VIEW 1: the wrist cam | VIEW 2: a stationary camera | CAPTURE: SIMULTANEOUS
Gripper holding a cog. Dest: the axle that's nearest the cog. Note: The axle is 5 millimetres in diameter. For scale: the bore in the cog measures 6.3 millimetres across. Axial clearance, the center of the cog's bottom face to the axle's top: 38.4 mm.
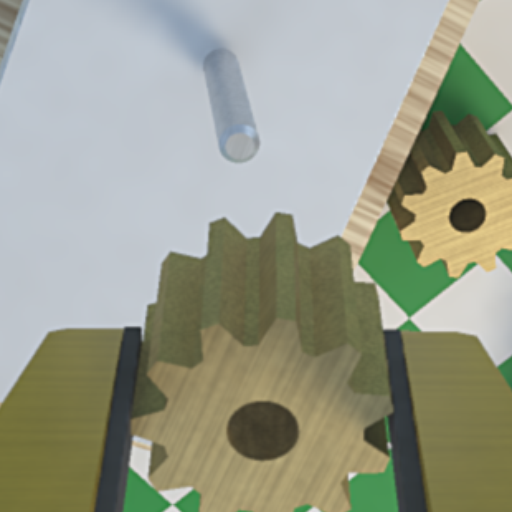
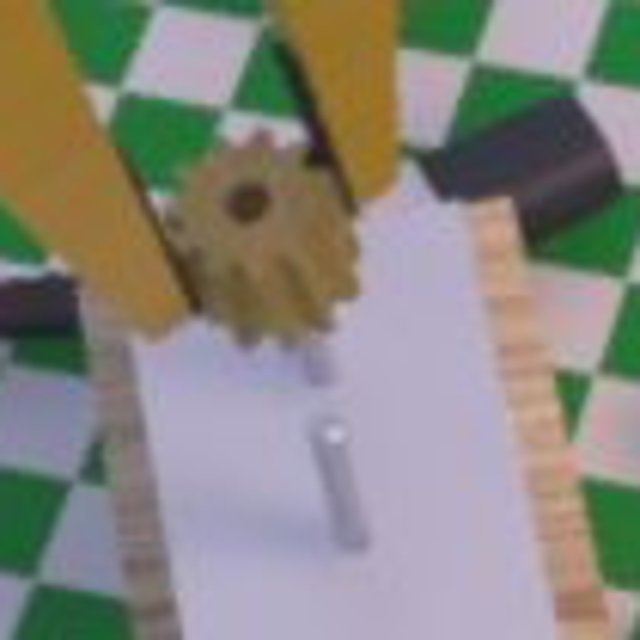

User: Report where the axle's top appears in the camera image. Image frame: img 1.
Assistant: (239, 146)

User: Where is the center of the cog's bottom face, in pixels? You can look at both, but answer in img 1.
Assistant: (263, 315)

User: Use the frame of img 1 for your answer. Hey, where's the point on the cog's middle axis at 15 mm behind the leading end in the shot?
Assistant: (263, 403)

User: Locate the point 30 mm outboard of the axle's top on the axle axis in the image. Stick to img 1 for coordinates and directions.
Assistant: (265, 255)

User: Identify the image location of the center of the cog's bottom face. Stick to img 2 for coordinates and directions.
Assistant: (281, 278)

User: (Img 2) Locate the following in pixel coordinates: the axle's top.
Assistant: (323, 426)

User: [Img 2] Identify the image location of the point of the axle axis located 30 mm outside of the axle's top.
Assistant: (289, 301)

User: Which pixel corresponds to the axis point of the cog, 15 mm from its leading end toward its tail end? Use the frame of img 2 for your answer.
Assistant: (254, 219)

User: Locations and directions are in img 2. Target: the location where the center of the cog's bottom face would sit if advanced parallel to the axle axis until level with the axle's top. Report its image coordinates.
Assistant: (326, 441)

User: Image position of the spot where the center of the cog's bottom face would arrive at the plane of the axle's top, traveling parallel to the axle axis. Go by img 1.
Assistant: (231, 164)

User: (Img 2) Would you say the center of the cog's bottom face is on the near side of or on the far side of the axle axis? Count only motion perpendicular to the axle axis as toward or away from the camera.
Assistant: Near side

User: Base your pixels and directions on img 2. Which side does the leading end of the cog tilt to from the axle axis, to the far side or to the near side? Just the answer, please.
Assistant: Far side

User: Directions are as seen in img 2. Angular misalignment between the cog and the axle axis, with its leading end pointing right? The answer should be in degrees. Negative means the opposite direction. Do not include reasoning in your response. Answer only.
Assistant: 5

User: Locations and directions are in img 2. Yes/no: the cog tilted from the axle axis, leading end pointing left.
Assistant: No

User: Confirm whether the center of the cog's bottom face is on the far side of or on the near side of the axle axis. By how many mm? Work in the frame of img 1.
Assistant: Far side, 2.1 mm

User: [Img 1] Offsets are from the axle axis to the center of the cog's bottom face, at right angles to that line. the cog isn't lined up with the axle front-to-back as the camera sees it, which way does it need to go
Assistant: forward, toward the camera
